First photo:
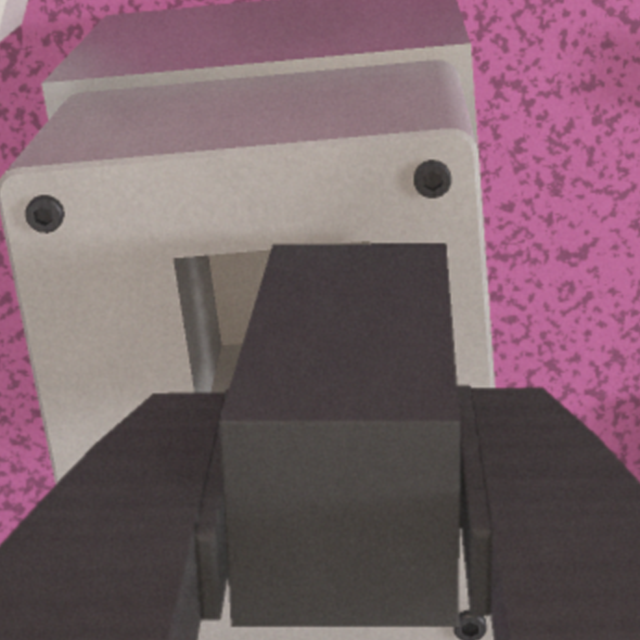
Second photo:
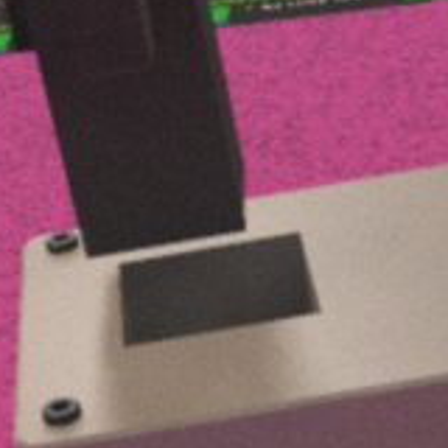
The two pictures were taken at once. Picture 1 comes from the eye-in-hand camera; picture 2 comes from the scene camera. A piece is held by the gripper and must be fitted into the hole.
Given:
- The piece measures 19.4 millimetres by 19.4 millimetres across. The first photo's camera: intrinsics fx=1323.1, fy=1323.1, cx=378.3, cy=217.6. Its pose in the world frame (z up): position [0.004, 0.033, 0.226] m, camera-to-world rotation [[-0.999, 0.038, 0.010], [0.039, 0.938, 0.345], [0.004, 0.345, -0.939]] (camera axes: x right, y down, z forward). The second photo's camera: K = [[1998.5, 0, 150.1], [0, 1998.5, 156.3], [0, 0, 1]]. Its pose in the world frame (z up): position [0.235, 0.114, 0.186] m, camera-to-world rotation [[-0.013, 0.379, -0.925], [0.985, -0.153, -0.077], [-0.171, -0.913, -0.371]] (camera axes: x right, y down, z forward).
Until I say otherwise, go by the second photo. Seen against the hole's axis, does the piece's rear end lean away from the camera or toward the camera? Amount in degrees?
Toward, 1.3°
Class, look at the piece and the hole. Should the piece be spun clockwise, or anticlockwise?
anticlockwise
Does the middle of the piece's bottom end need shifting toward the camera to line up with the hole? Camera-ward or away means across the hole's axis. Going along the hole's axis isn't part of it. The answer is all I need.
Yes
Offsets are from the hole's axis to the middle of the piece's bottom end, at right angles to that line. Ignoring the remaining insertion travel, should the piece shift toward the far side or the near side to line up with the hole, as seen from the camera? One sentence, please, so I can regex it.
It should shift toward the near side.
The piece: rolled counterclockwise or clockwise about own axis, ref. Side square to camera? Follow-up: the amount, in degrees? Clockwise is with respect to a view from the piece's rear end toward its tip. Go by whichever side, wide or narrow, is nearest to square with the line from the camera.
Clockwise, 6.9°
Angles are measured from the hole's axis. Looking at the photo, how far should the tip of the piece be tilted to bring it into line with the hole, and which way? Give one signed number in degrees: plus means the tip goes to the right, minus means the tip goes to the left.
-2.2°
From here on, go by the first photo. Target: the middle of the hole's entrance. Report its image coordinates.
[282, 339]
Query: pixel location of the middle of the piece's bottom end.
[361, 323]
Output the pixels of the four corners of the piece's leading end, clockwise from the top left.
[272, 243], [446, 242], [446, 400], [279, 401]
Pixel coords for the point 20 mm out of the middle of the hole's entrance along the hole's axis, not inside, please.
[270, 420]
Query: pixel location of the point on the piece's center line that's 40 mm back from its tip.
[344, 504]
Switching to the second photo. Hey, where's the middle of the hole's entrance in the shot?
[215, 287]
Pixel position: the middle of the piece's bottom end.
[168, 211]
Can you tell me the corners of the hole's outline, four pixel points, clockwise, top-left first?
[118, 263], [299, 231], [321, 313], [123, 347]
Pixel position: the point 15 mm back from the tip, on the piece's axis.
[142, 101]
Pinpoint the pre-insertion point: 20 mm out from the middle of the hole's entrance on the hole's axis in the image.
[188, 134]
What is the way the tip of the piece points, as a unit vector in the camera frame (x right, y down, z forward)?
[0.21, 0.90, 0.39]
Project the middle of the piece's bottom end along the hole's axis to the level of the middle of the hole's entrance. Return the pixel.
[177, 258]
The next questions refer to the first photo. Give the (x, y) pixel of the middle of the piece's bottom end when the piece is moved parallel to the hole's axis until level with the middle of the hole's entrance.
[361, 300]
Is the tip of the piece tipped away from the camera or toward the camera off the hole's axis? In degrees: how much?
Away, 1.9°
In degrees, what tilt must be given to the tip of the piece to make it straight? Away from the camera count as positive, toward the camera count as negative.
-1.9°
